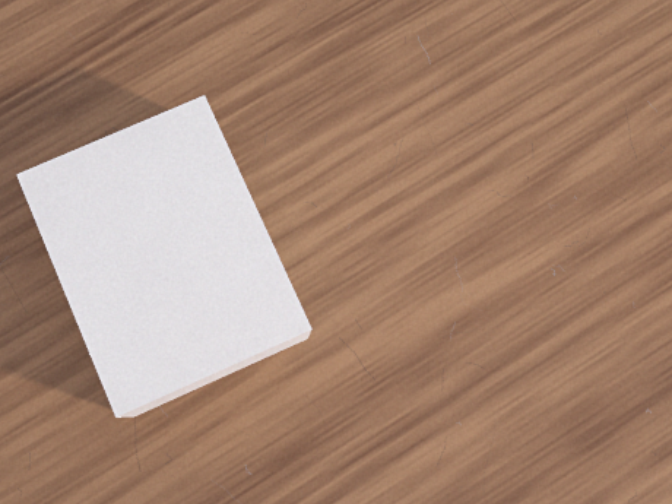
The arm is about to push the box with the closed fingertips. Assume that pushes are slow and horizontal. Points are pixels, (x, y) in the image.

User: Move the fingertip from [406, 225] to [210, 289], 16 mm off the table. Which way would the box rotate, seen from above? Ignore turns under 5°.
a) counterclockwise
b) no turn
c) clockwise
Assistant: c
